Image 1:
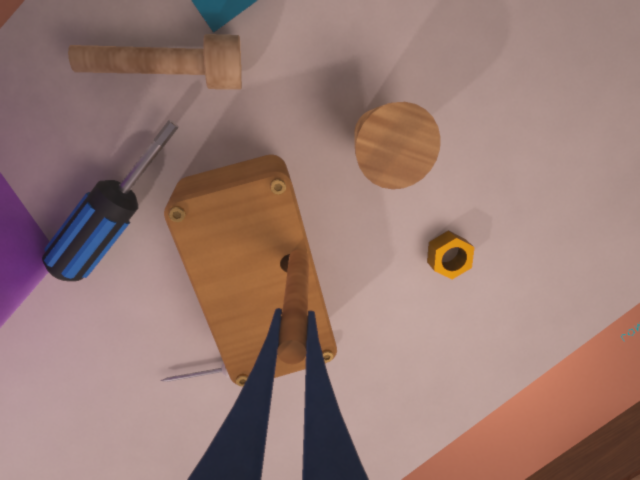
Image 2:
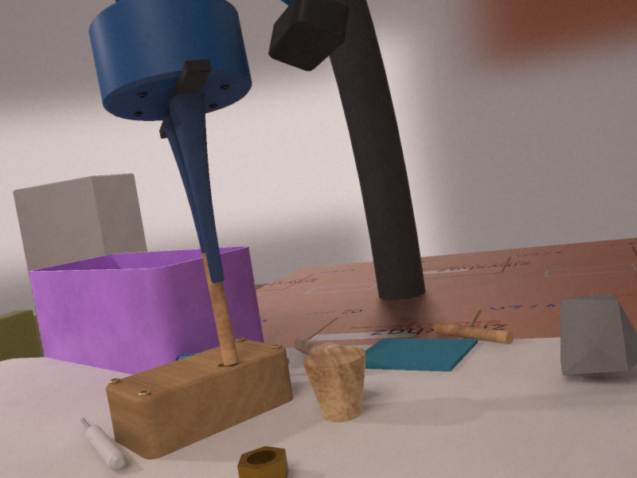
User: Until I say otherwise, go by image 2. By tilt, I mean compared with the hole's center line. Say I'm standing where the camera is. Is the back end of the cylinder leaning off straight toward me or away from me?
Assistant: Away
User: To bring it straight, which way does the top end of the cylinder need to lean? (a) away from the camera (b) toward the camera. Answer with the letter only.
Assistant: b
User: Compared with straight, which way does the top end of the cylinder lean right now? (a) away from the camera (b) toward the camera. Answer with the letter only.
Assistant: a
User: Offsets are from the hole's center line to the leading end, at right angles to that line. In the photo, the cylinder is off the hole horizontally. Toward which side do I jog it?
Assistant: The left side
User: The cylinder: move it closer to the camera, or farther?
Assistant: Farther
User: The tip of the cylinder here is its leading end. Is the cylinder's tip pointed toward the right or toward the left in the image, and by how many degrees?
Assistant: Toward the right, 2°
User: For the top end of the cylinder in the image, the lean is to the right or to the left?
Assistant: left
